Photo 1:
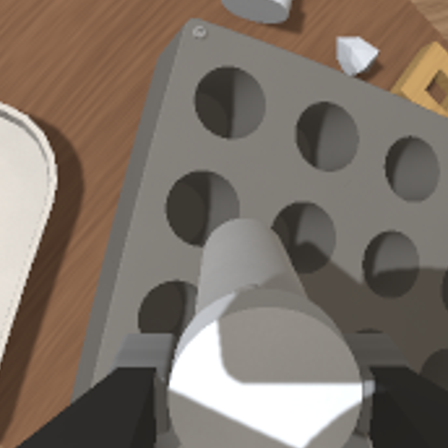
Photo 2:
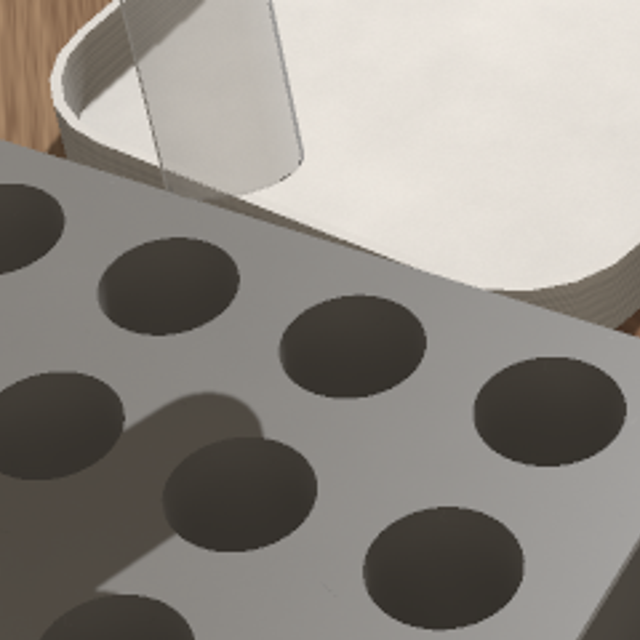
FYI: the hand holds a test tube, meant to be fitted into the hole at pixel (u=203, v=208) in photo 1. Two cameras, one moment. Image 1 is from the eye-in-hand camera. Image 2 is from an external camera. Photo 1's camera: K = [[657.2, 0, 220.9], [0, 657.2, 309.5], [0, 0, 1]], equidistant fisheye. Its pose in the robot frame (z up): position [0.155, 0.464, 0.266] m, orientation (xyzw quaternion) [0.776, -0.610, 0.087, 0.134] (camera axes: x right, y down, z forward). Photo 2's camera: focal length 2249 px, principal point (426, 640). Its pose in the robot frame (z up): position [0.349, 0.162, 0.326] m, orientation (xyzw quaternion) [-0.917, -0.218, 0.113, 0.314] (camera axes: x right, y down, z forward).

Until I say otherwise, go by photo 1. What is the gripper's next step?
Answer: Tilt the test tube's back end 10° up in the image and 18° farther from the camera, pivoting on its tip. Move the test tube 16.2 mm up in the image. Then slide it straight in.
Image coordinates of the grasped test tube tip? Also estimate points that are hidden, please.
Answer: (243, 258)
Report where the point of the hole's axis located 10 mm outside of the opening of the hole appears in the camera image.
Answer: (211, 207)
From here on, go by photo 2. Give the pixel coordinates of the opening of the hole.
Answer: (352, 345)
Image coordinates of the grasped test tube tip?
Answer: (235, 174)
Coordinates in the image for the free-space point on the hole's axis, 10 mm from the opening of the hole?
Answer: (347, 304)
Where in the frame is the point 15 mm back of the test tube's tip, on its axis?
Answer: (215, 88)
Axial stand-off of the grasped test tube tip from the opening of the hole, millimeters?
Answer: 38.2 mm
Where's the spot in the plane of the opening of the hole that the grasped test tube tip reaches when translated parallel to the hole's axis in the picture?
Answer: (264, 341)
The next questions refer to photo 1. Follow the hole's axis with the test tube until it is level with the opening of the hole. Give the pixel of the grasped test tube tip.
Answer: (207, 255)
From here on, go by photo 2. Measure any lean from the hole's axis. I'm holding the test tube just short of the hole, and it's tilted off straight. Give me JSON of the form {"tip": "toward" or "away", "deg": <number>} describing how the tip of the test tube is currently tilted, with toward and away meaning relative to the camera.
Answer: {"tip": "toward", "deg": 20}
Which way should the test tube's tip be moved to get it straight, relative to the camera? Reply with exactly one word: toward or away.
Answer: away
